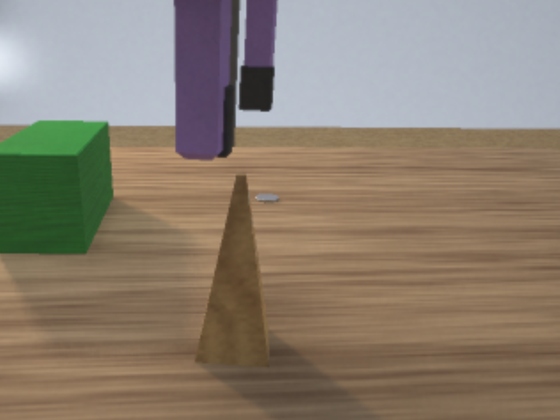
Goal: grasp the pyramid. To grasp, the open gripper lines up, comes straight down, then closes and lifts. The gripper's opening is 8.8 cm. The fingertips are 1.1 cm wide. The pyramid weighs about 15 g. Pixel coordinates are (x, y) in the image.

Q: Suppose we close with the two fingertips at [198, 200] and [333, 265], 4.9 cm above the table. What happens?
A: A finger catches its edge, and pushes it aside.
